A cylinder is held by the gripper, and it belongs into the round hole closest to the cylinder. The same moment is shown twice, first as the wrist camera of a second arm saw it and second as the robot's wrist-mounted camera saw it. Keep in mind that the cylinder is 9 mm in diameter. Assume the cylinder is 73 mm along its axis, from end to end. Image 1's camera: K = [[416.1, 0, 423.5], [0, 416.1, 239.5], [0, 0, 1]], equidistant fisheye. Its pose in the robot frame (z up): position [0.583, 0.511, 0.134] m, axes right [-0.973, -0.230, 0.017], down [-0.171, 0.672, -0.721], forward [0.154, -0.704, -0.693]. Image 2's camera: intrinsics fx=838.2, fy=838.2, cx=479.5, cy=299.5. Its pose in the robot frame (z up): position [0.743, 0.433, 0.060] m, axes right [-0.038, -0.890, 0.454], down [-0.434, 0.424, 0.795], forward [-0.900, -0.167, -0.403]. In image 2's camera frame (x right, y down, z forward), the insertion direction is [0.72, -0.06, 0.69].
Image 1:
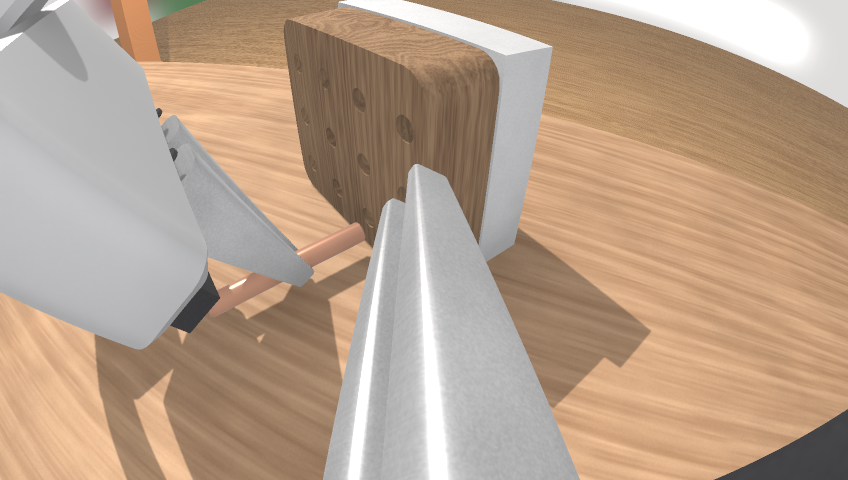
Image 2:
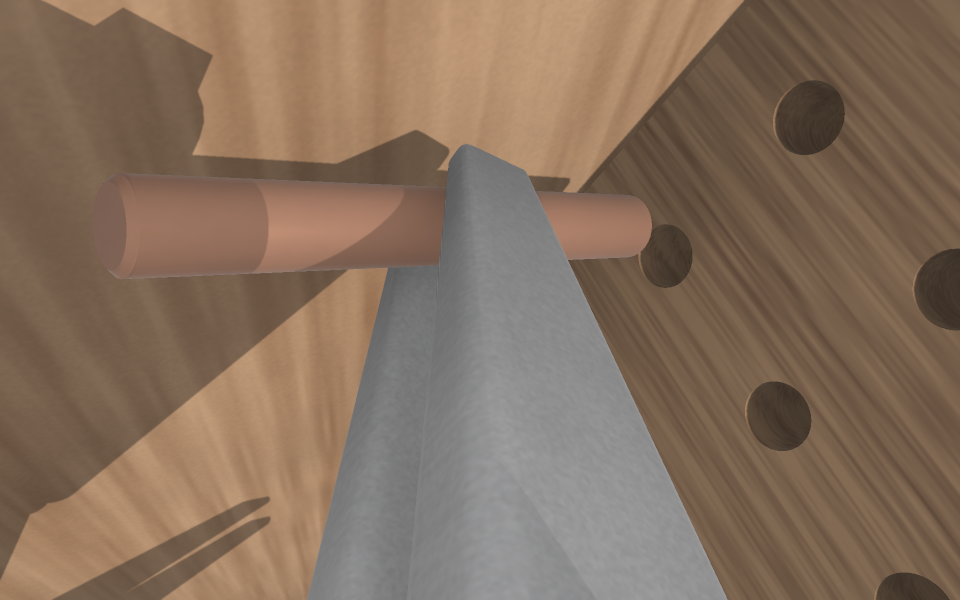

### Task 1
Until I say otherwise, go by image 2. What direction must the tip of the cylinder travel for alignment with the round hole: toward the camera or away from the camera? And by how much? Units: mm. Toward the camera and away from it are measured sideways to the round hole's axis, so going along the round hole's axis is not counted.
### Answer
toward, 3.3 mm

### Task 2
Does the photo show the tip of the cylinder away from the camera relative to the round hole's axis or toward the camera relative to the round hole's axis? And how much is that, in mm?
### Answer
away, 3.3 mm

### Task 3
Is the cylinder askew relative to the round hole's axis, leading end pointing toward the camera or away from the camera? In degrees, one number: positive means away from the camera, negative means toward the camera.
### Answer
0

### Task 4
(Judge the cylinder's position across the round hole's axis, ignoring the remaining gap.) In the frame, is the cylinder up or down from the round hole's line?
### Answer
It's up from the line in the frame.
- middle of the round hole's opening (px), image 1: [368, 217]
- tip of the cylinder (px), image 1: [361, 231]
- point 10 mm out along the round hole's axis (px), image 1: [348, 227]
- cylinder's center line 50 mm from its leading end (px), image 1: [256, 282]
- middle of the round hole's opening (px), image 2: [664, 256]
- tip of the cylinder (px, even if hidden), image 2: [628, 226]
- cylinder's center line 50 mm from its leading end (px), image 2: [338, 226]
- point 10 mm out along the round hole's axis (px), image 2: [623, 257]
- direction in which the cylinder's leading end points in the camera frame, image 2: [0.72, -0.06, 0.69]
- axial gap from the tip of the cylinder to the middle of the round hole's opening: 4.1 mm
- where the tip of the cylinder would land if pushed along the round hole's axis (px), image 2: [645, 226]
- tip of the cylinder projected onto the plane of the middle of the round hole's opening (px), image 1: [369, 227]
